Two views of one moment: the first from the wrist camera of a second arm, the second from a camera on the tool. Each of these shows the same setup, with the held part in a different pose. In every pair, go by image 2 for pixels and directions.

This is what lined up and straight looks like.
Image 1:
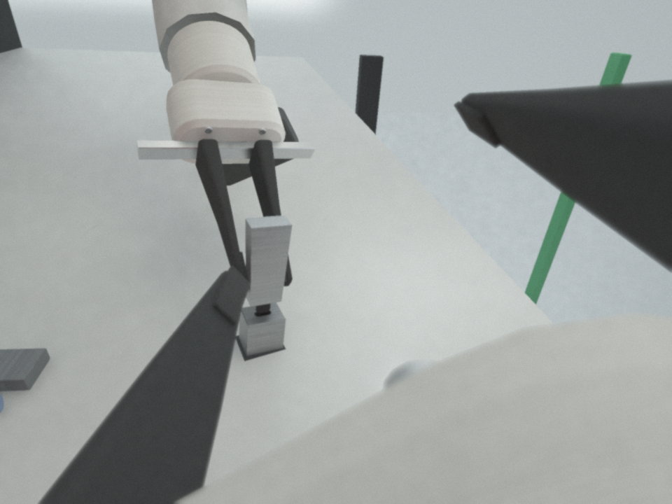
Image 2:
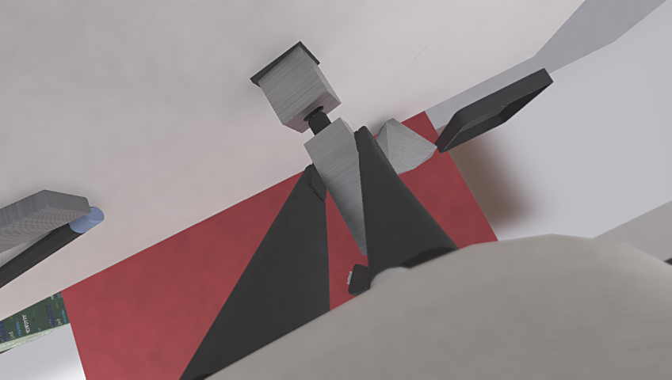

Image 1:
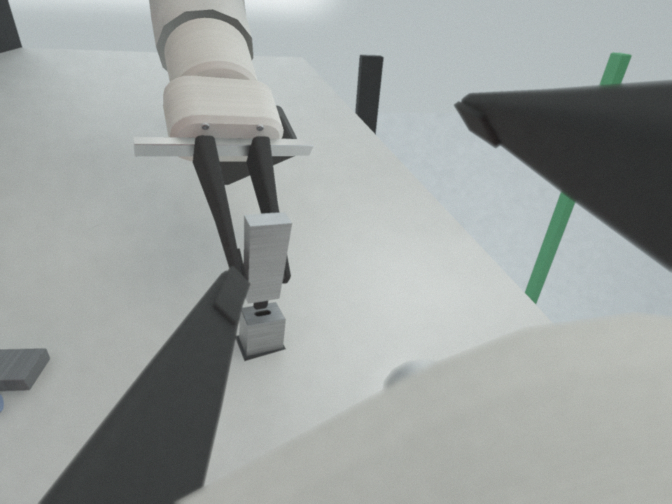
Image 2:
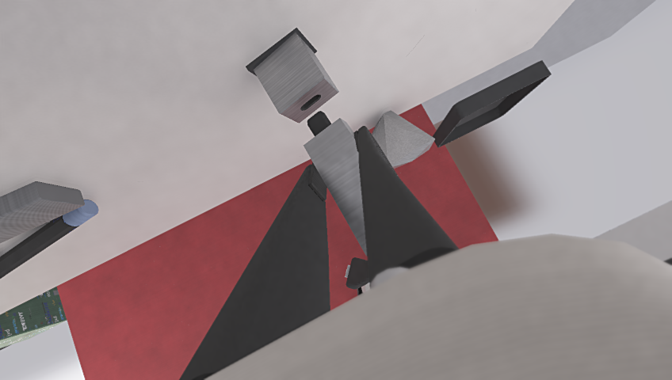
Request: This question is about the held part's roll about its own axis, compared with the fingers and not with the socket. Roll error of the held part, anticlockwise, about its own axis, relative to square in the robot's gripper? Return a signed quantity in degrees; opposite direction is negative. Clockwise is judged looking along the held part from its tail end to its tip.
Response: 0

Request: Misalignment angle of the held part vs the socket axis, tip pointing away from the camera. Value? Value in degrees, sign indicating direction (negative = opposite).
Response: -3

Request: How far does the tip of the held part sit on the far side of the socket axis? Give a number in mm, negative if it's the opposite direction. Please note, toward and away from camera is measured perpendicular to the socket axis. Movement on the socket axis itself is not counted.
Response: 1

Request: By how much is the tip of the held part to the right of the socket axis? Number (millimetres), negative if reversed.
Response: -2
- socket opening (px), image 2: [310, 102]

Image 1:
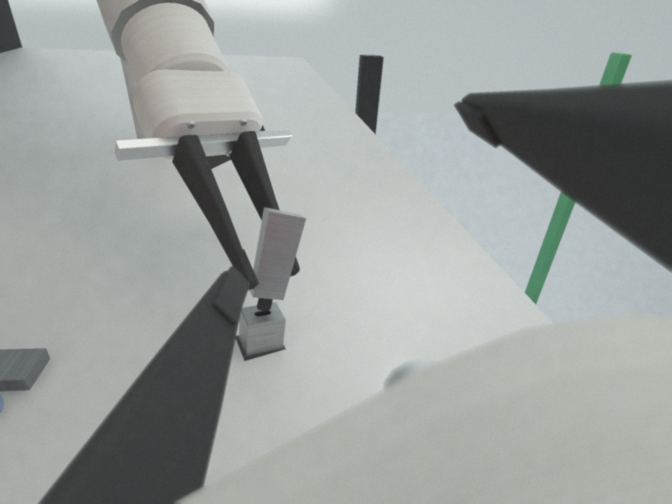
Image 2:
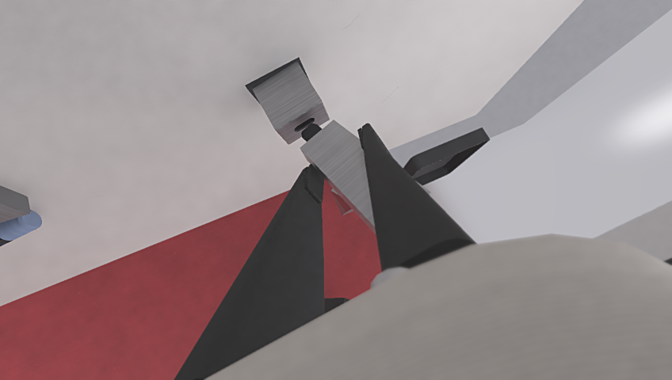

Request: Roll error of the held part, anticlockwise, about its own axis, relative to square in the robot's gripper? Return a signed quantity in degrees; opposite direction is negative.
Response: -18

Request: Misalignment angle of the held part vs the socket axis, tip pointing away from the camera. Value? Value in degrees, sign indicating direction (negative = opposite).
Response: 13

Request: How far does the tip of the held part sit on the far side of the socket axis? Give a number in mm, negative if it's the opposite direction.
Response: 0

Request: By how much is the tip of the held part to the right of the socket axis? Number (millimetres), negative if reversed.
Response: 0
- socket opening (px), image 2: [304, 124]

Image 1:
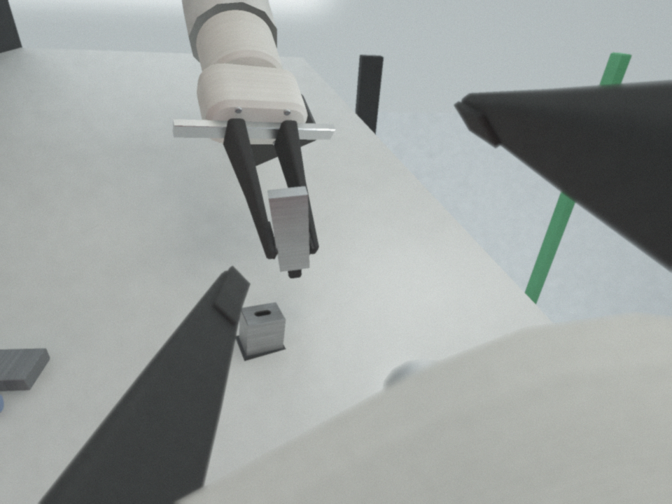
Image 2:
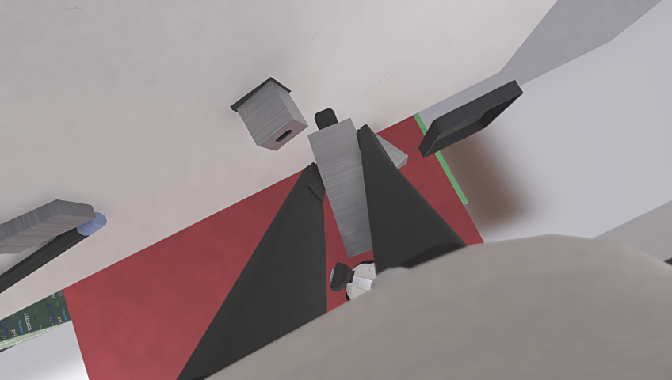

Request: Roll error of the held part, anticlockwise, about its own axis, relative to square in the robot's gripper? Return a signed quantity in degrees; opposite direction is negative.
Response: -15

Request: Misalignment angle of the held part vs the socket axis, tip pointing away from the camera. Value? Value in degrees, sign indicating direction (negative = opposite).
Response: -2

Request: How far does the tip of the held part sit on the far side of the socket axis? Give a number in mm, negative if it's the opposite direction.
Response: -24

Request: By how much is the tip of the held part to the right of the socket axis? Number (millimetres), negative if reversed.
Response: 21
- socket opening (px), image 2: [283, 136]
